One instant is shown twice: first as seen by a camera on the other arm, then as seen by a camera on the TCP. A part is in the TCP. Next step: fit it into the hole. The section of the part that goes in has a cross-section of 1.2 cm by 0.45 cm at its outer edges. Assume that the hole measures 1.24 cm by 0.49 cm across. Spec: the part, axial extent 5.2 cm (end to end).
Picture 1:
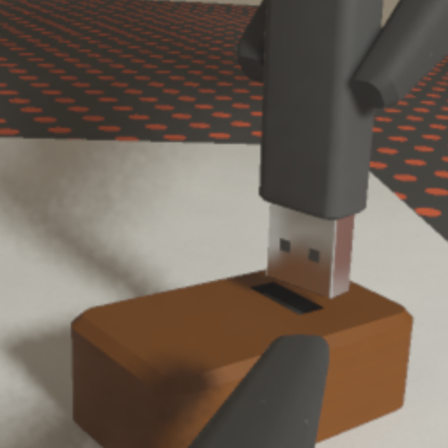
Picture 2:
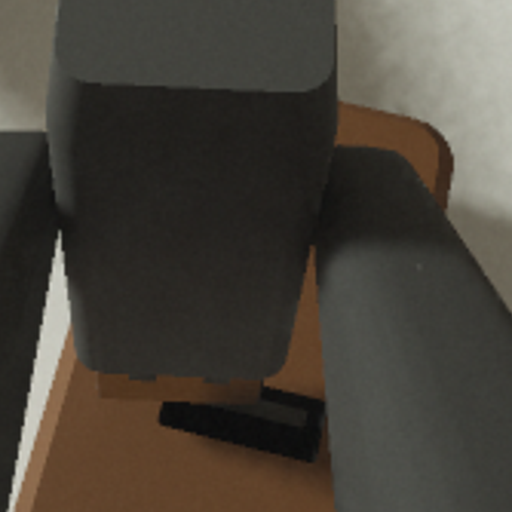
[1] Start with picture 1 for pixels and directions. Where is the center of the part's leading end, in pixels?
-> [307, 283]
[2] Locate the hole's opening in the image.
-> [286, 297]
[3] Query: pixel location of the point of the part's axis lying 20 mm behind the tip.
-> [315, 148]
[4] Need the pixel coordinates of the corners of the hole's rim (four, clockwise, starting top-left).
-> [248, 287], [274, 281], [325, 308], [299, 315]
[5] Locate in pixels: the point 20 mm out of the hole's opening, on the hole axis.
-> [294, 168]
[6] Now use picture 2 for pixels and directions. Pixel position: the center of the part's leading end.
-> [179, 373]
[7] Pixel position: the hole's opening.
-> [243, 413]
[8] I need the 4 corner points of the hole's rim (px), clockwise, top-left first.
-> [172, 363], [328, 401], [315, 464], [156, 424]
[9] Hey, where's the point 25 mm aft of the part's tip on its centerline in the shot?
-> [186, 241]
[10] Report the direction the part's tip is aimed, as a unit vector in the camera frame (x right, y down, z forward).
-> [-0.04, 0.53, 0.84]
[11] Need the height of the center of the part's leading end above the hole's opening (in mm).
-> 4.1
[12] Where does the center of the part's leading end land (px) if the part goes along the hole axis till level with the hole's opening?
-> [179, 389]
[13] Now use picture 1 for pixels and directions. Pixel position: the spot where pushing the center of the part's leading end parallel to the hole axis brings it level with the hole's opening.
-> [305, 310]
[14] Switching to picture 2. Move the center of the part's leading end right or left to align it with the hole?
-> Right
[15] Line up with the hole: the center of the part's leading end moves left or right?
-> Right
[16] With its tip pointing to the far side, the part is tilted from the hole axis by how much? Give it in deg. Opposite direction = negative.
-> -1
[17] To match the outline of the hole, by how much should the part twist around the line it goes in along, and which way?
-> Clockwise, 12°.
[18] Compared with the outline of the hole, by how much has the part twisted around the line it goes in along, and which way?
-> Anticlockwise, 12°.
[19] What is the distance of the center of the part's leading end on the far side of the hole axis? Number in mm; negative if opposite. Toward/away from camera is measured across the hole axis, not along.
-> 1.2
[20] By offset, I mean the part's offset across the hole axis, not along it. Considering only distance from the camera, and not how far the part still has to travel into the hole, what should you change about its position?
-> Move it closer to the camera
